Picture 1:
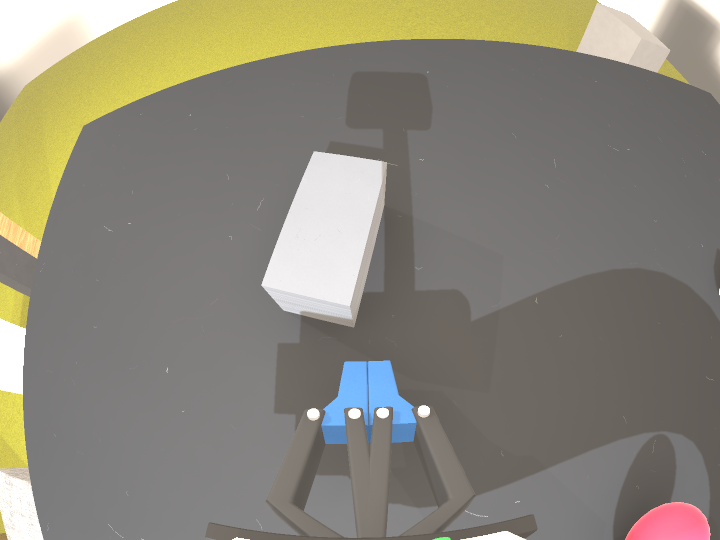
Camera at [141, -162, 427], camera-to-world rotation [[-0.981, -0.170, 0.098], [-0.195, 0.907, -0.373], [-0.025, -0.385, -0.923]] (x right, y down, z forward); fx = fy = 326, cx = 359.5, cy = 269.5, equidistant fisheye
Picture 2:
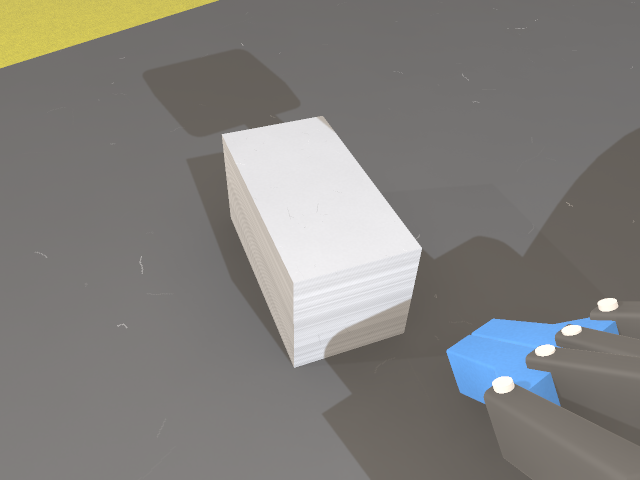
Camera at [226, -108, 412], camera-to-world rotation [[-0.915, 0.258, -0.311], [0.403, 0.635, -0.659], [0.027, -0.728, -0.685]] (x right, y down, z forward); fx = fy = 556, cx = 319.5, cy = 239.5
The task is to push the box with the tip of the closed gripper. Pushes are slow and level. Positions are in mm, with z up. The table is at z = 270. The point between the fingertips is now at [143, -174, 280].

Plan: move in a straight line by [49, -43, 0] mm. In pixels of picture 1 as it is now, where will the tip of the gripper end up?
[288, 266]

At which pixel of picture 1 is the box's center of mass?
[333, 237]

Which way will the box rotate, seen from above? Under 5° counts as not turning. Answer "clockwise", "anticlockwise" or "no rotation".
clockwise

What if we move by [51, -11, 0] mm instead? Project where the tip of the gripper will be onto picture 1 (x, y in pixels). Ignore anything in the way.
[266, 326]

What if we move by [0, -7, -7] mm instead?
[370, 359]
